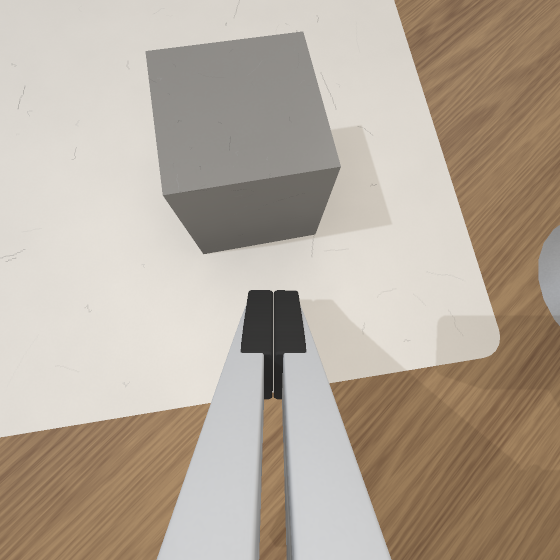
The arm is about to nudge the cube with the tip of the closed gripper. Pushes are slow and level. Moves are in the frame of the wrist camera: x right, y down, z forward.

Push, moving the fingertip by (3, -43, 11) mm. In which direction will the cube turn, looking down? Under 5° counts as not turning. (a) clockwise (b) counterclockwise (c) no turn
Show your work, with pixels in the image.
The push goes from (273, 310) to (279, 202).
In the image, it goes mostly up.
The center of mass is at (245, 159). Projected to the push's height, it's at (246, 166).
The push's line passes right of the center of mass.
Pushing up, right of the center of mass, turns it counterclockwise.
Answer: b

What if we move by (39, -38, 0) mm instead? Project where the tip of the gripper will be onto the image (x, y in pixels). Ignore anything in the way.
(377, 208)

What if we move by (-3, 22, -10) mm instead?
(264, 378)
